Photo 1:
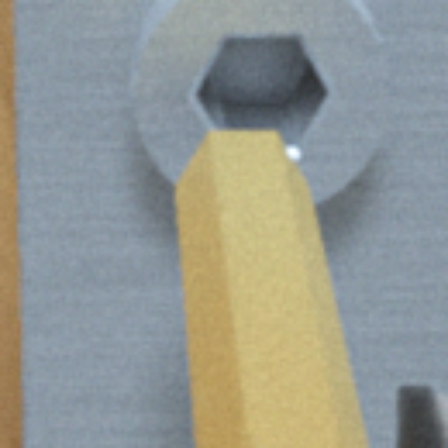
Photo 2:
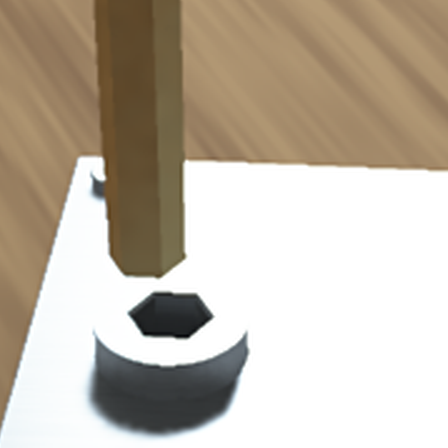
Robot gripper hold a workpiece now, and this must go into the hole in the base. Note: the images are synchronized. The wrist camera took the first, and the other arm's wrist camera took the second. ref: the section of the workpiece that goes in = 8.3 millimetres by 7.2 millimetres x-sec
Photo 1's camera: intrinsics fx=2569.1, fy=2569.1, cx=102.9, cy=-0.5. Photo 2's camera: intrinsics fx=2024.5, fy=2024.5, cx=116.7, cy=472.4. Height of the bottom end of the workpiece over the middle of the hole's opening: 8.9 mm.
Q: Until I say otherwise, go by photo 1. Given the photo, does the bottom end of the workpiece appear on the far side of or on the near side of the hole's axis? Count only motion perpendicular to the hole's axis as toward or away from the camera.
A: far side
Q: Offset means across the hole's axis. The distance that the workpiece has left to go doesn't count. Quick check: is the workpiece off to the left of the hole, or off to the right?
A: It's off to the left.
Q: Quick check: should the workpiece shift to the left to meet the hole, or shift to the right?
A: It should shift to the right.
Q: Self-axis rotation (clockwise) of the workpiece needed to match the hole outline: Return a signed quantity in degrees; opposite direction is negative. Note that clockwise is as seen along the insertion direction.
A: -0.8
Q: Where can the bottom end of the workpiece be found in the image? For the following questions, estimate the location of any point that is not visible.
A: (241, 182)
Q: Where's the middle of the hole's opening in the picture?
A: (262, 95)
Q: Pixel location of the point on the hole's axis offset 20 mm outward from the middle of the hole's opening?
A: (283, 200)
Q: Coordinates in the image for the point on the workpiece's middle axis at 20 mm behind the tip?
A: (260, 305)
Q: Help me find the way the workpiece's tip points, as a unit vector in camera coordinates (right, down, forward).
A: [0.00, -0.27, 0.96]
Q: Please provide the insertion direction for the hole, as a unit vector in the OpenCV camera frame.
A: [0.00, -0.27, 0.96]
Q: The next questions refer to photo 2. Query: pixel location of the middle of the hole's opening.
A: (170, 314)
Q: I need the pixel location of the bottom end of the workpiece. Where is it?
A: (147, 261)
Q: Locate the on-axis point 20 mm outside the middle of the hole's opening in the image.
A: (165, 154)
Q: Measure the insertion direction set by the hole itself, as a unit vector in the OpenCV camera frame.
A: [0.04, 0.75, 0.66]
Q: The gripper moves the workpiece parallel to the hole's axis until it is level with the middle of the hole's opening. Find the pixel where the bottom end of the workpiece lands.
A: (150, 330)
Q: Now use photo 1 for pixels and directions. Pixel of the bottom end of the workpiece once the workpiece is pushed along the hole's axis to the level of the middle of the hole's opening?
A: (234, 137)
